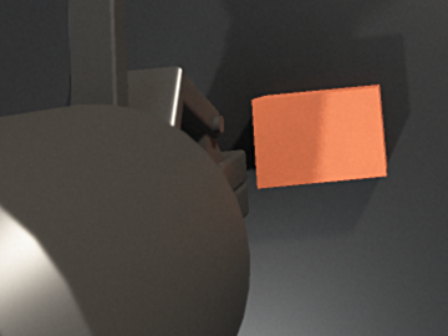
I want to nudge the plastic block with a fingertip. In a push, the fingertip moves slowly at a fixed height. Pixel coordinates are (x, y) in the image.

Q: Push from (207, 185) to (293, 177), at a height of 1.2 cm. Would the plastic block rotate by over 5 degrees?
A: Yes
